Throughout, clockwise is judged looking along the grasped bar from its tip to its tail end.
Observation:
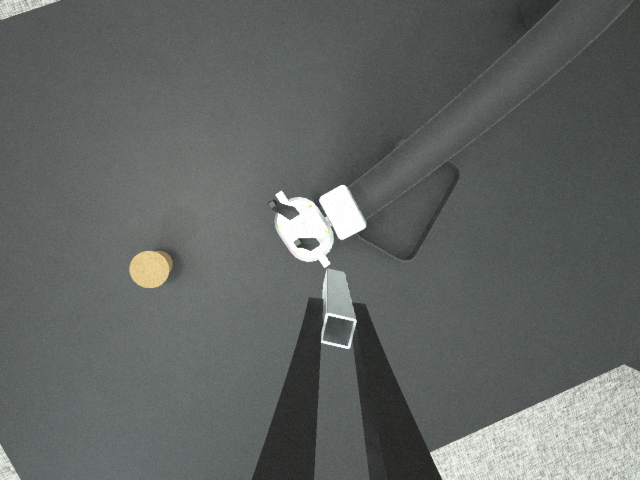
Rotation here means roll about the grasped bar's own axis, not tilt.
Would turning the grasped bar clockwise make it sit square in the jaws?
Yes
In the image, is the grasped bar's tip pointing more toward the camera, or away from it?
Away
